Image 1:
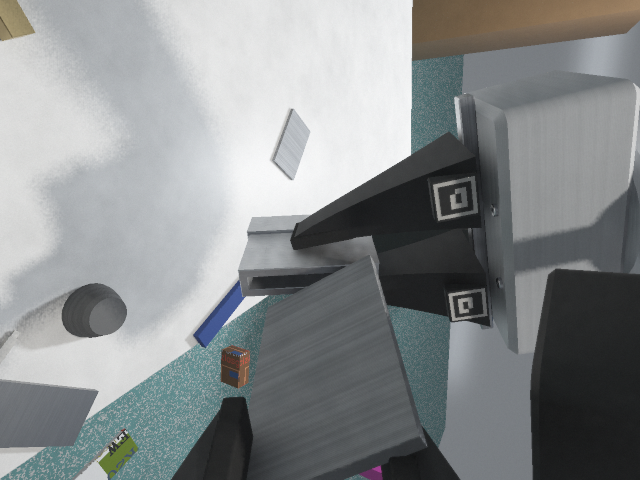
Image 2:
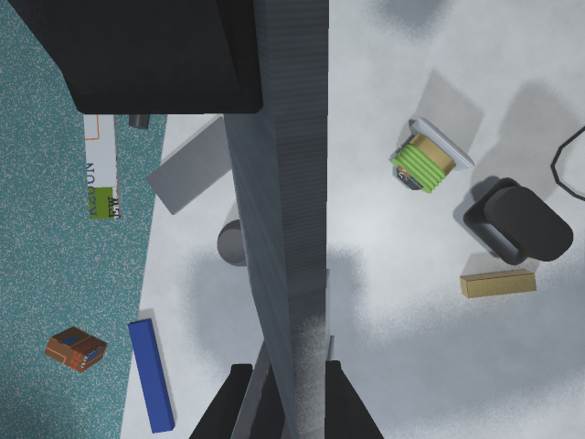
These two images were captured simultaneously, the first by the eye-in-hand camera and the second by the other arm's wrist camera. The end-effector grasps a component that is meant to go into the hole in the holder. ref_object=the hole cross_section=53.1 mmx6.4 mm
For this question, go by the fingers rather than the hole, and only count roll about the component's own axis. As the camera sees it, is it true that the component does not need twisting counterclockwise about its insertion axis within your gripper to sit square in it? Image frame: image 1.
Yes
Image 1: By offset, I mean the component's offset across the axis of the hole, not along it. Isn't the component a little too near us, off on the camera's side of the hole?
No
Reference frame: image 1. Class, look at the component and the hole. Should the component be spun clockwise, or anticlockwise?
clockwise
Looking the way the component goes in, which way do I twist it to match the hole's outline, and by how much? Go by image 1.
Clockwise, 28.3°
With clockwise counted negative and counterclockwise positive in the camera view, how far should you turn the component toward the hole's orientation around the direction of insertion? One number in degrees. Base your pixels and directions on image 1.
-28.3°
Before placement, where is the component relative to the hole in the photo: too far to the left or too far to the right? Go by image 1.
It's too far to the right.
